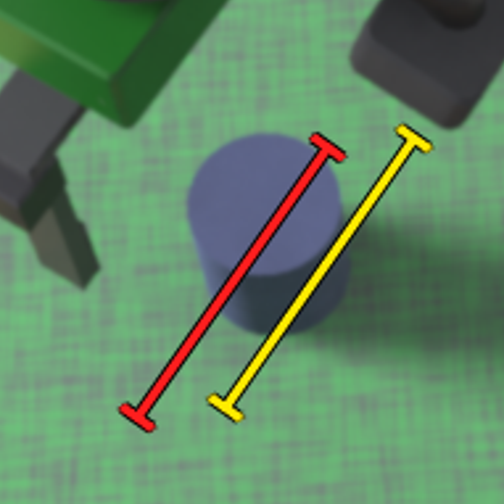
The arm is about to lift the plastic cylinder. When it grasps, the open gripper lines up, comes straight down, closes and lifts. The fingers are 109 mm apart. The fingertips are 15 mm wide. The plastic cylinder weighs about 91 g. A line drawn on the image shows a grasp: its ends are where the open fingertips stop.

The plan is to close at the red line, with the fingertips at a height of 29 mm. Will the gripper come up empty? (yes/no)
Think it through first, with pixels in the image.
Open fingertips: [137, 417] and [327, 147]
Way in: clear.
The fingers overlap it by 26 mm from their tips.
Width at the pads: 48 mm
Once gripped, the pads press on it head-on.
Weight: about 91 g
Center of mass: [271, 236], 1 mm horizontally from the middle of where it's gripped
The pads can hold that.
Answer: no
